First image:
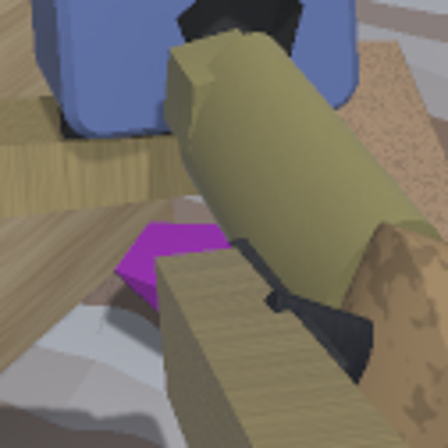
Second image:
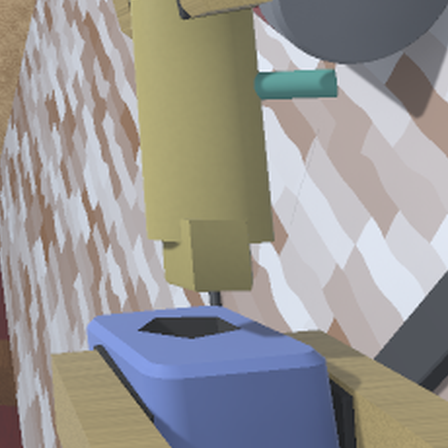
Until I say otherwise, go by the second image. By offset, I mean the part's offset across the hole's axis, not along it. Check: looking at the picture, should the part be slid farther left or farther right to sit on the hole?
Farther left
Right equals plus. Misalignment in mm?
4 mm
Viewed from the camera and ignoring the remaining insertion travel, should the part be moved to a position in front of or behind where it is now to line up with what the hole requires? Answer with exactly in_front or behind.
behind
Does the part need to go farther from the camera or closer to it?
Farther from the camera, by 4 mm.
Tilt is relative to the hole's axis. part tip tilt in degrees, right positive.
-3.0
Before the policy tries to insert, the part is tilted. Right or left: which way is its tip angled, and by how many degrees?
Left, 3.0 degrees
